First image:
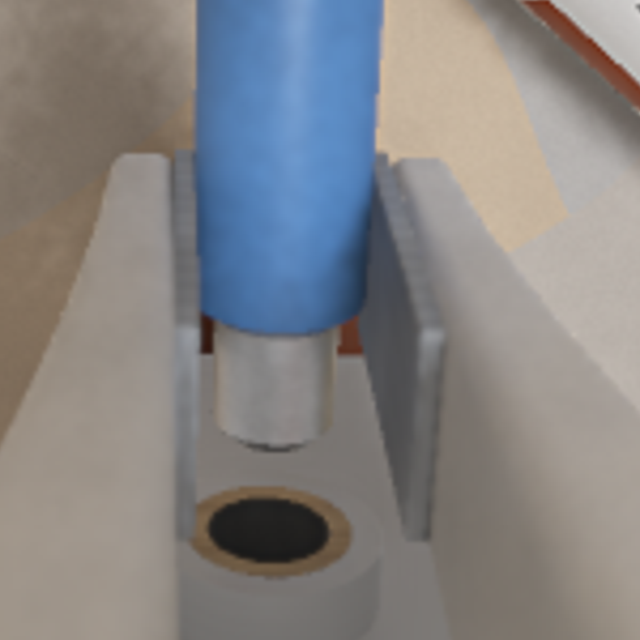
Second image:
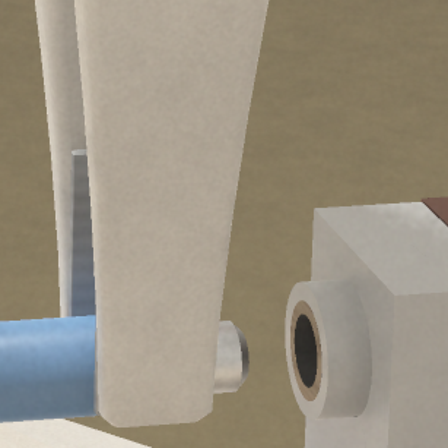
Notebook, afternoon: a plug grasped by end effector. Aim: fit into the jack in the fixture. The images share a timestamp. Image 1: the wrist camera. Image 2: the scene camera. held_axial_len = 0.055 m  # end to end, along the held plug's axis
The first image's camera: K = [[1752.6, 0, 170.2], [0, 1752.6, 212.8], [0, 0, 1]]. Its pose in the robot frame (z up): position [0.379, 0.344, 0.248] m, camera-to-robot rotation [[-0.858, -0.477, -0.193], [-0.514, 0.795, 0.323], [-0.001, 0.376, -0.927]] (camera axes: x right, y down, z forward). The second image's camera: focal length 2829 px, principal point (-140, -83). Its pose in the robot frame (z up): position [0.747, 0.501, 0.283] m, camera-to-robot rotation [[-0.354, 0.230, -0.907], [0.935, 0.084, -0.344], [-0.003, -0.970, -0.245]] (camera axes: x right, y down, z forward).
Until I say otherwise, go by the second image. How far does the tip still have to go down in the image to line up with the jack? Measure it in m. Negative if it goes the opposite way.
0.0000
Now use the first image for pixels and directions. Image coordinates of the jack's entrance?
(268, 529)
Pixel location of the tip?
(272, 431)
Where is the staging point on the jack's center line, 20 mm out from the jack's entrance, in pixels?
(276, 341)
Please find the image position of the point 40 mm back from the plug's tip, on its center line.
(289, 15)
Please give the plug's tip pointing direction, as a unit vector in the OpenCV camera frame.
[-0.02, 0.93, 0.38]
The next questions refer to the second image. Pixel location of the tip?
(241, 355)
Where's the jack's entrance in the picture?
(306, 350)
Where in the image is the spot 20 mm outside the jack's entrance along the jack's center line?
(185, 359)
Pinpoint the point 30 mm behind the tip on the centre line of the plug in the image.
(59, 368)
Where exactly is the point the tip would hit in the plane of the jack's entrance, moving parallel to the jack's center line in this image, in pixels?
(306, 351)
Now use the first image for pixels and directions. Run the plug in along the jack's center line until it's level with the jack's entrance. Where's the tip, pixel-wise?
(268, 529)
